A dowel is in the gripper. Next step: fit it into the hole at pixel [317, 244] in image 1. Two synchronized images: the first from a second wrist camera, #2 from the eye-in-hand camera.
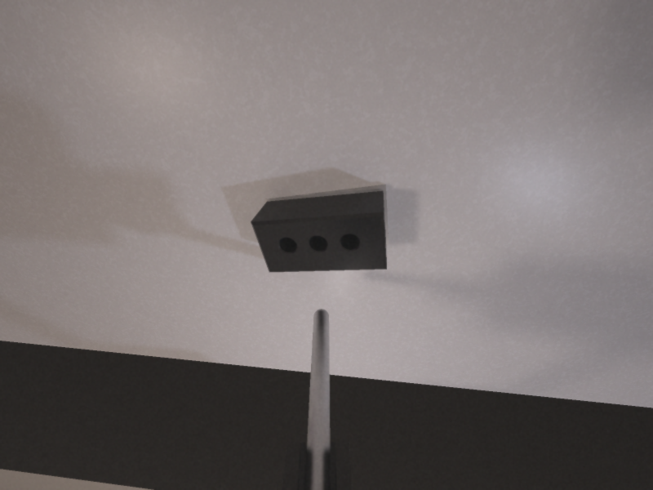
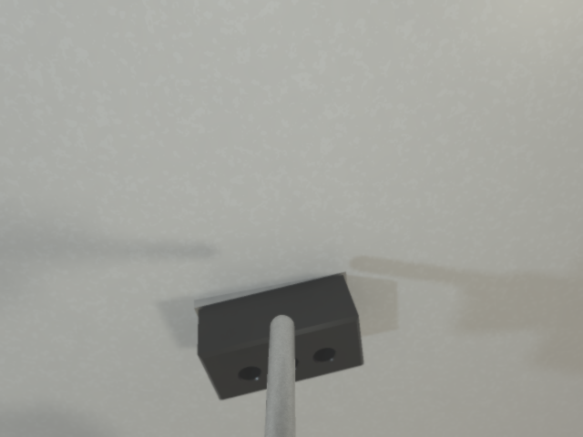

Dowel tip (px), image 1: (321, 310)
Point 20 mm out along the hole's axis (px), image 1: (308, 271)
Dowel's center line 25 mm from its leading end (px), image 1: (320, 354)
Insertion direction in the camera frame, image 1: [0.16, -0.57, 0.81]
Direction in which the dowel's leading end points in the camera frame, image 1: [0.00, -0.57, 0.82]
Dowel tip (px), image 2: (282, 318)
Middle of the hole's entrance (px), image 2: (287, 365)
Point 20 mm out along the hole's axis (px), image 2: (296, 412)
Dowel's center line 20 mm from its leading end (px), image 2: (281, 371)
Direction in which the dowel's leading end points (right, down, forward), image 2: [0.00, -0.57, 0.82]
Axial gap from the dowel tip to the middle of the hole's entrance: 8.2 mm
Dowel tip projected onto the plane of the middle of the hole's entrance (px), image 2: (279, 300)
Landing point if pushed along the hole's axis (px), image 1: (324, 299)
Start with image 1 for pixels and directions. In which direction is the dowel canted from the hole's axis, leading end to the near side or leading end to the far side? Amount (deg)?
Far side, 2.0°
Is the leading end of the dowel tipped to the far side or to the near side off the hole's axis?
Far side
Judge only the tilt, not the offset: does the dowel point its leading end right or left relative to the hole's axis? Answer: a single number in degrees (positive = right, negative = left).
-9.0
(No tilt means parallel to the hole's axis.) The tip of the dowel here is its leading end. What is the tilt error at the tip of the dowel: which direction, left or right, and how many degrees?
Left, 9.0°
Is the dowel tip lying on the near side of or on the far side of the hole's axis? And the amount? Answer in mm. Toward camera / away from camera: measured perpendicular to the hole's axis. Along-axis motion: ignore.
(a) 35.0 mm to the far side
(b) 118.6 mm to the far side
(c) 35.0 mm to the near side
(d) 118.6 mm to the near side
a
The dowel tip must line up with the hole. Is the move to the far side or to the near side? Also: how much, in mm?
Near side, 35.0 mm
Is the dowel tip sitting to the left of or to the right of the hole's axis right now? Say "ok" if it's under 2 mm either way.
Right
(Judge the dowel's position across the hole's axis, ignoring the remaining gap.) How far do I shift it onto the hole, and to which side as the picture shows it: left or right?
10.5 mm to the left
